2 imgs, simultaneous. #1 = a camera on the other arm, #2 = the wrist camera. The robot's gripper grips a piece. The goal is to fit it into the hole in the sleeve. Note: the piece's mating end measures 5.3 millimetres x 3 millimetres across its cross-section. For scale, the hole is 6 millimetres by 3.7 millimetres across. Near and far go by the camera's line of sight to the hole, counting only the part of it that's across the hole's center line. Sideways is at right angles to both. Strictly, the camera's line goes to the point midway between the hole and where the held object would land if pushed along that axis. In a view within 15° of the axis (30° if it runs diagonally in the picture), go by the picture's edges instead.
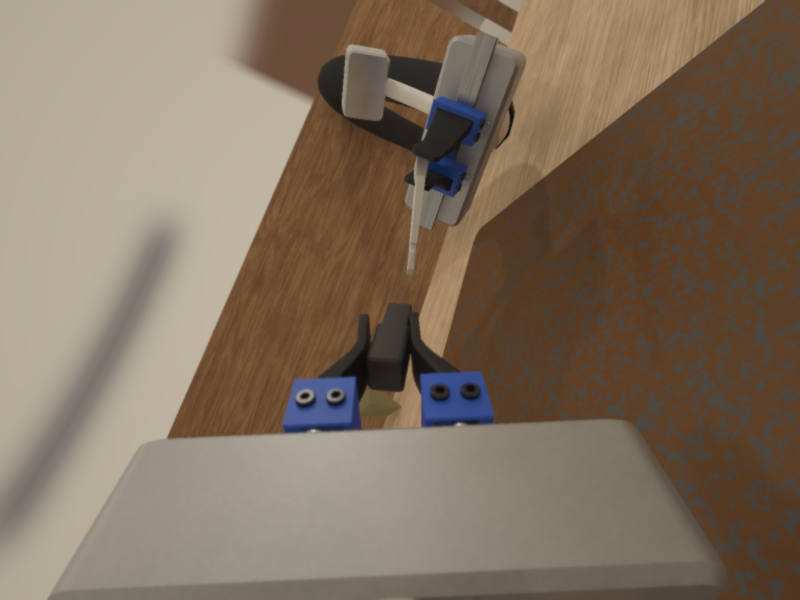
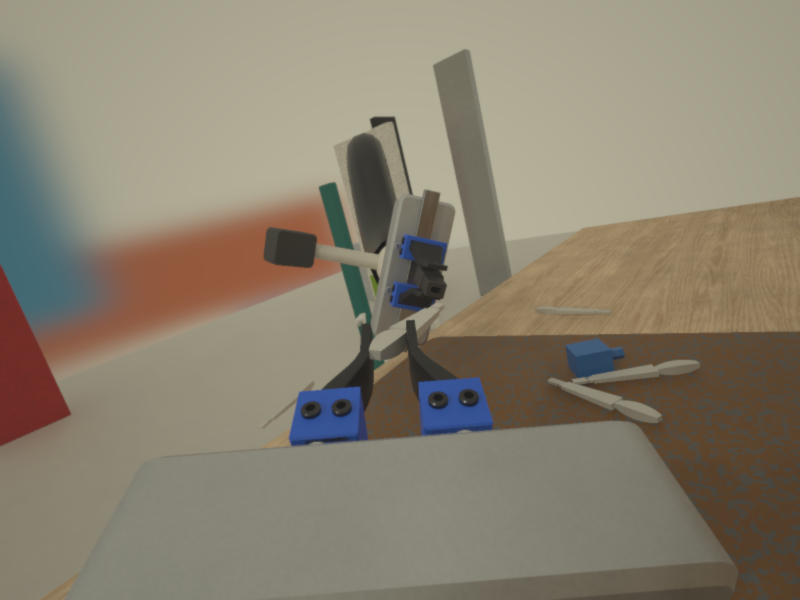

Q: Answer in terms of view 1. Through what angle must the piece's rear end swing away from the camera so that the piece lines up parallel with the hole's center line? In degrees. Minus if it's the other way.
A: 26
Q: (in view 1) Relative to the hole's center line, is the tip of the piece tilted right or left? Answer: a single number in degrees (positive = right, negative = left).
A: 7
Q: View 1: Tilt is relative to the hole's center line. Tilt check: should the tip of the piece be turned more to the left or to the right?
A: left
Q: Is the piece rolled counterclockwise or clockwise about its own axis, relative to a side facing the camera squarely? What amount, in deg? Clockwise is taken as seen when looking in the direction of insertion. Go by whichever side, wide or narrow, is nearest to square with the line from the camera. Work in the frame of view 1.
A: Counterclockwise, 5 degrees
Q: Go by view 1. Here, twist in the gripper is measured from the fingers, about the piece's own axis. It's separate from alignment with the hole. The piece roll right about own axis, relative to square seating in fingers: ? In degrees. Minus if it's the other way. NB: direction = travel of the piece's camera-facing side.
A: -5
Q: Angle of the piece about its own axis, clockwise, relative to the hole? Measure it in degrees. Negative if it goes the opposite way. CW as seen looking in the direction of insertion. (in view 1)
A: -13
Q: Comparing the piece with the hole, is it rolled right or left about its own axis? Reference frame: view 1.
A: Right
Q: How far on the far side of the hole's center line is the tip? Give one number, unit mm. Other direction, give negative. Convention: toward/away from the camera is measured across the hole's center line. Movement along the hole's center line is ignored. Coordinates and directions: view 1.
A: -3.5
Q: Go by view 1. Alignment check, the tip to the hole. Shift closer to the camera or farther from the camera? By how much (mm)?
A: Farther, 3.5 mm
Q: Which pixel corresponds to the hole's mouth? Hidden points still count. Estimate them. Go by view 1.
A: [400, 315]
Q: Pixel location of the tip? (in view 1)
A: [410, 272]
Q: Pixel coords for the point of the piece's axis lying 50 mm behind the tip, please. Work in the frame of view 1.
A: [418, 192]
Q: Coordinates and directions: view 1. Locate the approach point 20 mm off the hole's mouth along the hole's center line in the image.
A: [406, 289]
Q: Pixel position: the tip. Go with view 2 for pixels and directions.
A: [439, 306]
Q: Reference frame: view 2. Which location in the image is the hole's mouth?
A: [435, 290]
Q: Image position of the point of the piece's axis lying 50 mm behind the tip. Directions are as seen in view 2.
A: [408, 329]
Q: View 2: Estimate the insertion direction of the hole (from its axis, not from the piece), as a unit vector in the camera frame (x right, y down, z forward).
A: [-0.10, -0.31, 0.94]
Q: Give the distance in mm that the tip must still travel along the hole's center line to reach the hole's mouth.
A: 29.8 mm
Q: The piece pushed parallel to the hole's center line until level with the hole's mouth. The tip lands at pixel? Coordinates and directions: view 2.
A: [430, 289]
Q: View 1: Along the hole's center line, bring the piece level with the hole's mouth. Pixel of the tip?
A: [400, 308]
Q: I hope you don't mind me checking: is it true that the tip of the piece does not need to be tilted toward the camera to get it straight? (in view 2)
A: No
